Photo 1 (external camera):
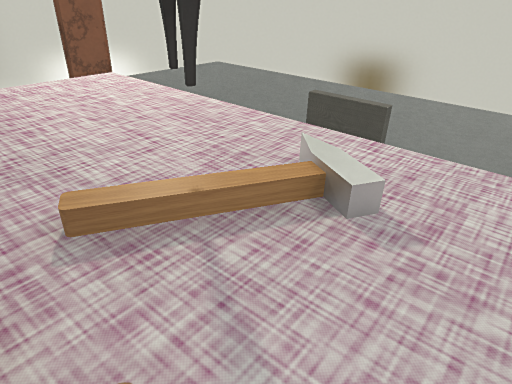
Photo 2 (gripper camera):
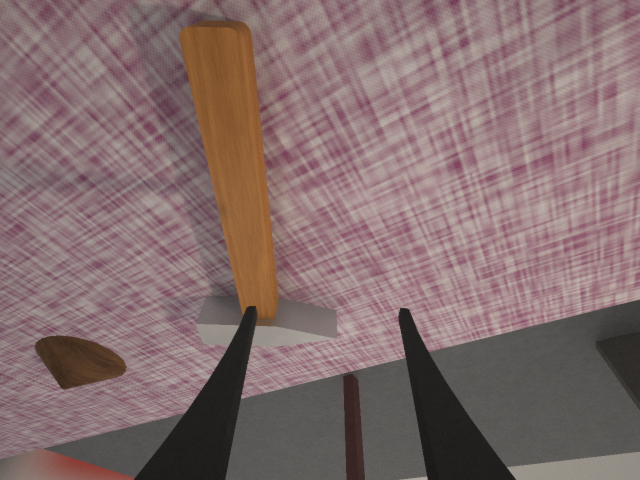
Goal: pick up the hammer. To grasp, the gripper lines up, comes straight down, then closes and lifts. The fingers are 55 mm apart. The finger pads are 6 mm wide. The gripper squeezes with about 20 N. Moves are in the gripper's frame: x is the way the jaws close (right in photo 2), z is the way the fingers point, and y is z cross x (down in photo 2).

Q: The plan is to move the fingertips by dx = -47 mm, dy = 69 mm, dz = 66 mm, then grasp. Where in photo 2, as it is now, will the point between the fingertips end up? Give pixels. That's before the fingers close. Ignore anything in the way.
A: [259, 293]

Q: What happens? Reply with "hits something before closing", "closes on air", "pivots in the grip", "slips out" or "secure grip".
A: secure grip

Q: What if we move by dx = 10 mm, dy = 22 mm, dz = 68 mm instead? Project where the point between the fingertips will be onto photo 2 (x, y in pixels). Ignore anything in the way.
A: [345, 240]

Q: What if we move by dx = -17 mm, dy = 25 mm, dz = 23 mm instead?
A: [292, 304]

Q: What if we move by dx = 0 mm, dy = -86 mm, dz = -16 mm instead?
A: [329, 81]

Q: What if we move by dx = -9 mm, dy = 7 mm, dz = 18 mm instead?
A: [307, 287]

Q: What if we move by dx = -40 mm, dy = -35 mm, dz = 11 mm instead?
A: [212, 221]

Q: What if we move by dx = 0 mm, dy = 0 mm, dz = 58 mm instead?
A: [328, 221]

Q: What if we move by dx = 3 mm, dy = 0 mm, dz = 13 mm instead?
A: [335, 285]

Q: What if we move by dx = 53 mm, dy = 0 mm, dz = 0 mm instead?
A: [465, 312]
